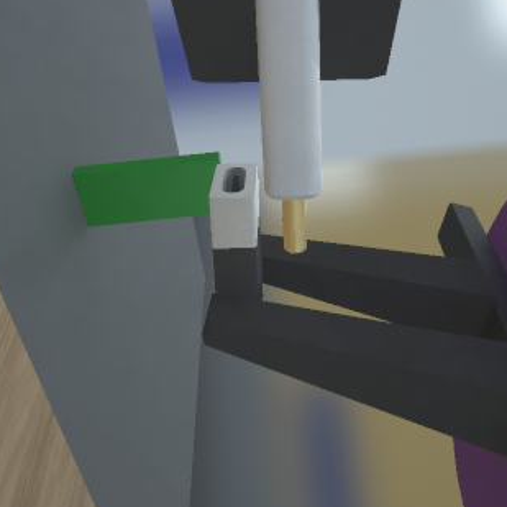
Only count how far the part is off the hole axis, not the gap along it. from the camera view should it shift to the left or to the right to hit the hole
to the left
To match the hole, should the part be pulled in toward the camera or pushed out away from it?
Pushed out
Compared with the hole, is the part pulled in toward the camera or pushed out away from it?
Pulled in
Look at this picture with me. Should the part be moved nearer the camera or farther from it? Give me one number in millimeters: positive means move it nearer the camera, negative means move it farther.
-24.8 mm
